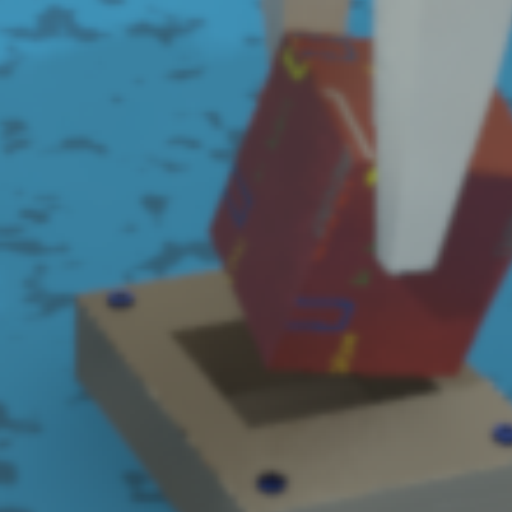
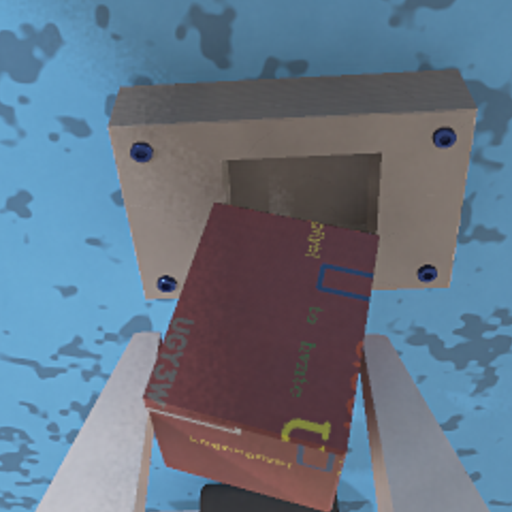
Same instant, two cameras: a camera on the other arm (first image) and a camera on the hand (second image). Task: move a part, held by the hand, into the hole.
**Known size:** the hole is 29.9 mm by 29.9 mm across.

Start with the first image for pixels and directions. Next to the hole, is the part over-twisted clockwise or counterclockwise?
clockwise
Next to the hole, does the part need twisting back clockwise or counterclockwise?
counterclockwise
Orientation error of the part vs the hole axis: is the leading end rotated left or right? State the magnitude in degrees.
17 degrees left
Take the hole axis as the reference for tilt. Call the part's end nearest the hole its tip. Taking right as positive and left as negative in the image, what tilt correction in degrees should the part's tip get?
17°
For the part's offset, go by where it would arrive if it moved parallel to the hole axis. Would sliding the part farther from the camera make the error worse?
No
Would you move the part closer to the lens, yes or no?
No
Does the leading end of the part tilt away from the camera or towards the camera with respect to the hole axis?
away
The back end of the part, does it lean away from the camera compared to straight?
No
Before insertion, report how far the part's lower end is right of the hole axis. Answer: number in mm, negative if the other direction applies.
+3.4
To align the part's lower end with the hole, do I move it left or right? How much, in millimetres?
3.4 mm left
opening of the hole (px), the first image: (303,360)
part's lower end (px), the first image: (329,306)
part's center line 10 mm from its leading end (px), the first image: (352,252)
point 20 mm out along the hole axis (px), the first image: (308,236)
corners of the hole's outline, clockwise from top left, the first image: (167,332), (352,298), (443,391), (249,429)
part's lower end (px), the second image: (292,261)
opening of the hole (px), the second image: (302,216)
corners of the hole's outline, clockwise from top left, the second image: (221,160), (381,152), (374,266), (233,272)
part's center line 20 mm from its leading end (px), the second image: (268,360)
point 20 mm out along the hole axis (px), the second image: (309,294)
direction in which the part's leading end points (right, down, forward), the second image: [0.25, -0.71, 0.66]
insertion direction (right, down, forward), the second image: [0.00, -0.57, 0.82]
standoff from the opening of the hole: 9.7 mm
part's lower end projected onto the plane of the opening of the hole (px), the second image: (290,226)
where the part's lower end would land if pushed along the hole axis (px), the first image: (326,365)
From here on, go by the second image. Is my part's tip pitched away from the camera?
No.
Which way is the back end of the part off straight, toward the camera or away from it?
Away from the camera, by 11°.
